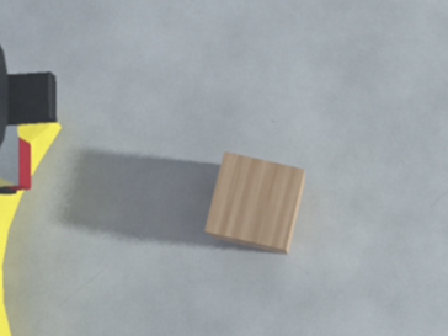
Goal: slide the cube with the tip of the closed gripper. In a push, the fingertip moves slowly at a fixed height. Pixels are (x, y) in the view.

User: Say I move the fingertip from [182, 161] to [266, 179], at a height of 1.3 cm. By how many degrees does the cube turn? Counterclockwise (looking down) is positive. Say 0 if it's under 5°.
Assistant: -47
